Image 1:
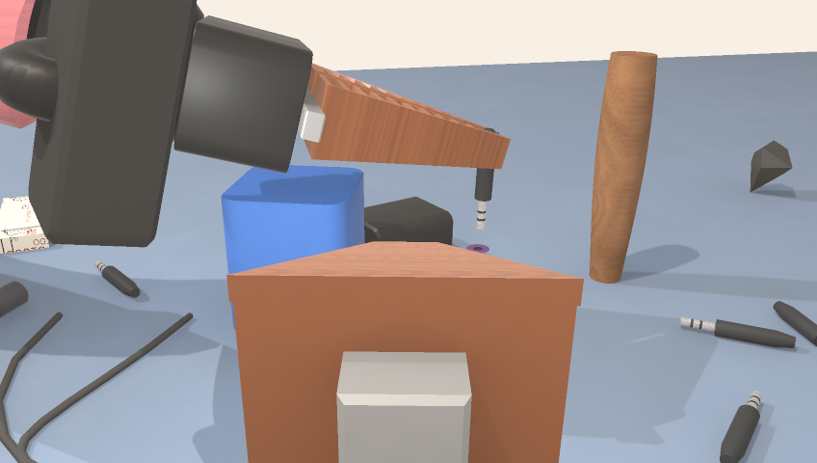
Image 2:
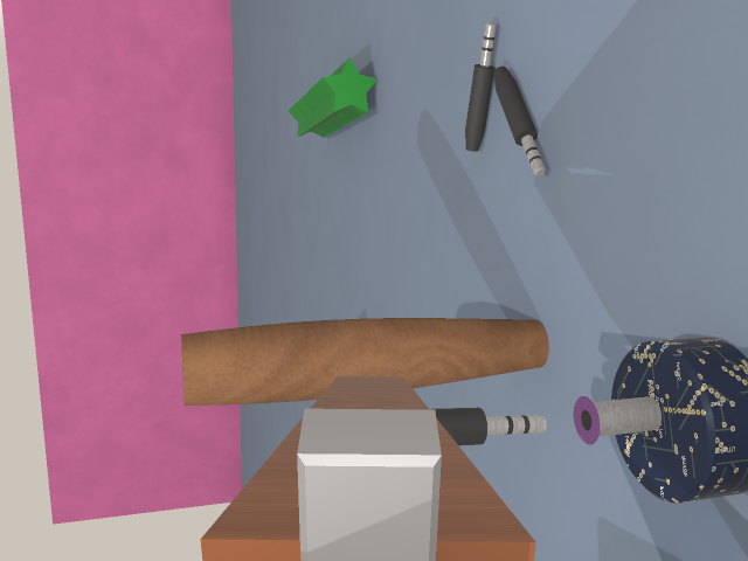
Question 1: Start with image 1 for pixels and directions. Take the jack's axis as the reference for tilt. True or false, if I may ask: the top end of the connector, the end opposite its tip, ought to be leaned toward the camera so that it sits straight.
False
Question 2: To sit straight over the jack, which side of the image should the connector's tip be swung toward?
Right
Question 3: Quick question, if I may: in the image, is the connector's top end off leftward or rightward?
It is off 2° rightward.
